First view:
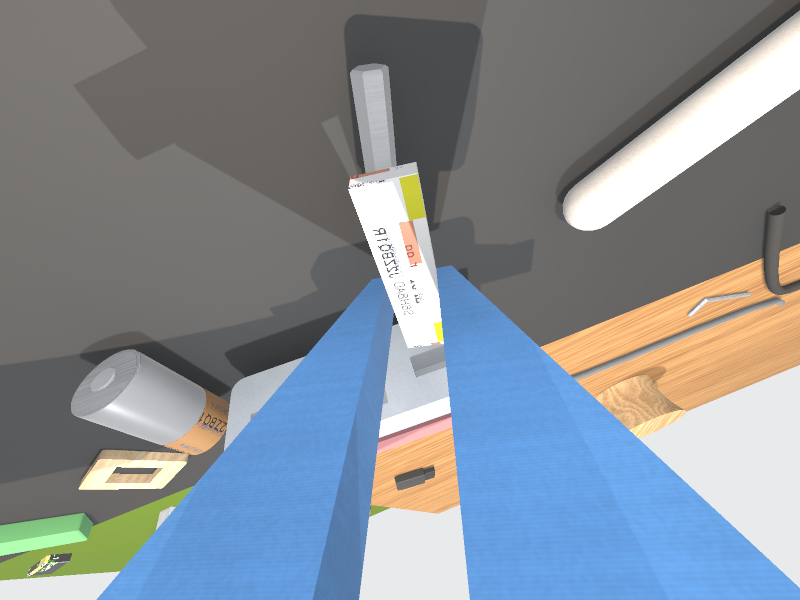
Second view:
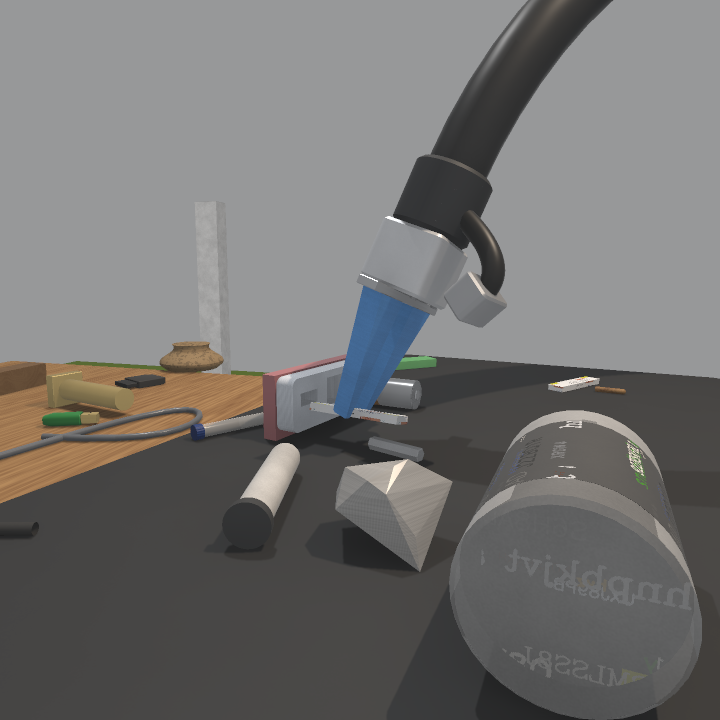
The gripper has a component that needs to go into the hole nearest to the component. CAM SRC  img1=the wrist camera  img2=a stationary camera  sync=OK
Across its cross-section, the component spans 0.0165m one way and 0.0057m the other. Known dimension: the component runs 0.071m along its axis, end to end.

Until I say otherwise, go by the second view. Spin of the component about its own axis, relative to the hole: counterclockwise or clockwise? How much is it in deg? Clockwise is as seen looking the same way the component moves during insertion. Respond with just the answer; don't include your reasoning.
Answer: 14 deg clockwise

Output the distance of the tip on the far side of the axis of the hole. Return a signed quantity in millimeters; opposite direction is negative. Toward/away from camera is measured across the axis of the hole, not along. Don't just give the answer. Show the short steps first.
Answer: The second view: tip at (316, 406), hole at (309, 397)
The first view: tip at (428, 339), hole at (436, 358)
Let g be the gap along the axis, d the offset away from the second view's camera, and s the offset downward in the second view
s ≈ 5.5 mm
In the second view it looks 6.1 mm out along the axis: 0.81 g + 0.58 d = 6.1
In the first view it looks -1.4 mm across the axis (right is positive): -0.98 d + 0.19 s = -1.4
Solving: g = 5.7 mm, d = 2.5 mm
Answer: +2.5

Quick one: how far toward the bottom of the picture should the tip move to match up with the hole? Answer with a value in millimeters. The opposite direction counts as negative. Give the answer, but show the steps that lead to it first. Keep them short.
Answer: Tip at (316, 406), hole at (309, 397)
Gap along the axis ≈ 5.8 mm
Pushed straight in, it lands at (310, 405)
Its miss has a component of 7.5 px toward the bottom of the picture
Scale that way ≈ 1.36 px/mm
Offset = 7.5 / 1.36 = 5.5 mm
Answer: -5.5
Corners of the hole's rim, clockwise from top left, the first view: (409, 357), (456, 340), (465, 360), (416, 377)
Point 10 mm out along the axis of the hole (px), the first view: (433, 345)
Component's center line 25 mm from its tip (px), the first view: (417, 299)
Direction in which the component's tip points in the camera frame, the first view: [0.22, 0.64, 0.74]
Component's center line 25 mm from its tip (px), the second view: (344, 410)
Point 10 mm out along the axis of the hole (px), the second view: (320, 399)
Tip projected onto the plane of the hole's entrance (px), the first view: (430, 347)
